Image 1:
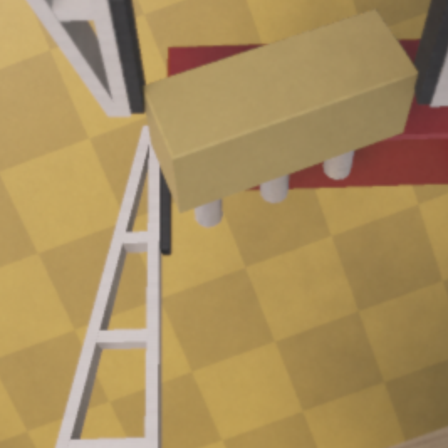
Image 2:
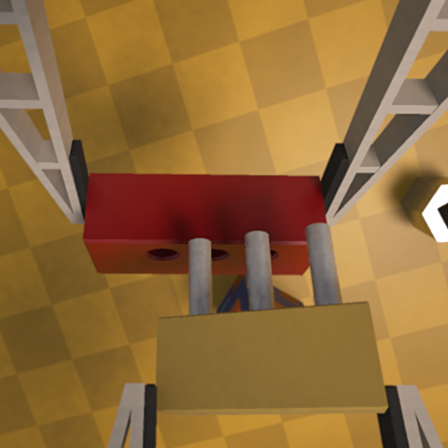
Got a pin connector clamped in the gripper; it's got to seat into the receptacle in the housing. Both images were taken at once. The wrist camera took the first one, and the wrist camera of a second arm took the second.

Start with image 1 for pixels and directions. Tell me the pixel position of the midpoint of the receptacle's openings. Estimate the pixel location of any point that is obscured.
(305, 105)
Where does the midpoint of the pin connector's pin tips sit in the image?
(274, 190)
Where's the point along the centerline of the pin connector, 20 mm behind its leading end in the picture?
(277, 127)
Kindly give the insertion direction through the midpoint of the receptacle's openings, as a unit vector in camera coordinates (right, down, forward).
[0.02, 0.58, 0.81]
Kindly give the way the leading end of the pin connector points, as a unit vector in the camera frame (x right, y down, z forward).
[0.02, 0.58, 0.81]
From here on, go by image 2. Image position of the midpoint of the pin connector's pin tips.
(256, 235)
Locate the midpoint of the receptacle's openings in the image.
(212, 255)
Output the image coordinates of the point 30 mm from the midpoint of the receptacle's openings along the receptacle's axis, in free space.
(216, 388)
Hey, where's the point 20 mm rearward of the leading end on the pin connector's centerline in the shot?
(264, 336)
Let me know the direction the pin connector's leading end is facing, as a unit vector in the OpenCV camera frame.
[0.00, -0.89, 0.47]
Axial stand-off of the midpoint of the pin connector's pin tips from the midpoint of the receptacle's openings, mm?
2.9 mm
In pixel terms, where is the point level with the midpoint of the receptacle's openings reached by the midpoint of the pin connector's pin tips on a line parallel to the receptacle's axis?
(255, 222)
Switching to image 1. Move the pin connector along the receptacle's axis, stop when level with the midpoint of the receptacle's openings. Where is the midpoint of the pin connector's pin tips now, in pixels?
(273, 198)
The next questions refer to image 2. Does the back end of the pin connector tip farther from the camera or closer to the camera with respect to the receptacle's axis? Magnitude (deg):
0 degrees
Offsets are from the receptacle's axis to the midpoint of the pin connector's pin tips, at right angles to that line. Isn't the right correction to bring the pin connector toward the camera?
No
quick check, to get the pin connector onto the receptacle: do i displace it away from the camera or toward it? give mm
away from the camera, 18.4 mm
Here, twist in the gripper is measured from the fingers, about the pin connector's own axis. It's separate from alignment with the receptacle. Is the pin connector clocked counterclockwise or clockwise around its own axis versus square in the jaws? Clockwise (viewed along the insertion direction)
counterclockwise
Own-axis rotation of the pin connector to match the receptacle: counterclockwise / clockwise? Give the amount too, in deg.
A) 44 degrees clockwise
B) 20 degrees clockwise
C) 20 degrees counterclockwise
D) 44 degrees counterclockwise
B
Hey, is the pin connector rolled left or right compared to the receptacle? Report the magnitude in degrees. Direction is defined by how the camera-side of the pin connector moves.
20 degrees left
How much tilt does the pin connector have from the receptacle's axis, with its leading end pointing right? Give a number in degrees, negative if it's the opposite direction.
0
